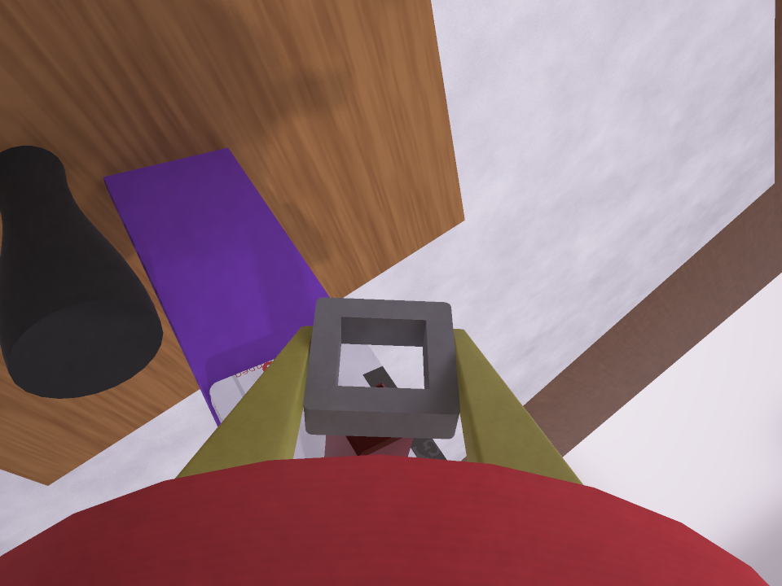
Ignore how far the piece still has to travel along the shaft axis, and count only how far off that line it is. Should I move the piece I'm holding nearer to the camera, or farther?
I should move it nearer.
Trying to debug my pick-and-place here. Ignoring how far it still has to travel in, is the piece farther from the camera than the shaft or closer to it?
Farther
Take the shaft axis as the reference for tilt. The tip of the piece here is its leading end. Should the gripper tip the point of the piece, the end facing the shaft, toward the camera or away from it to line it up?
Away from it
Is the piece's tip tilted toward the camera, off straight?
Yes.
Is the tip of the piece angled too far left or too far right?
Too far right
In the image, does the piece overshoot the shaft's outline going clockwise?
Yes.
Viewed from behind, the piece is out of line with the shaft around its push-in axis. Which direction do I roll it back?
Counterclockwise
